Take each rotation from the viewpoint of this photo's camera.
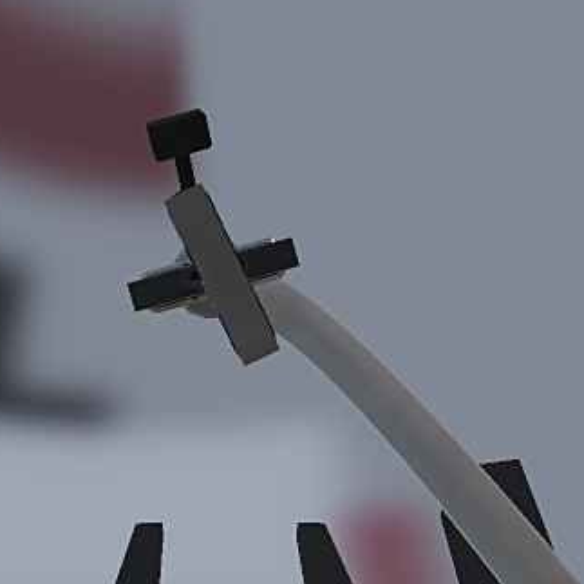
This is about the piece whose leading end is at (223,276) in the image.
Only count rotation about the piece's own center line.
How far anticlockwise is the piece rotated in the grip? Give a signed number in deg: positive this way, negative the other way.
10.6
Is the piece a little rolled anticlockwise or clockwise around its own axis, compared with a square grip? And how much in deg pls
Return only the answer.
10.6° anticlockwise
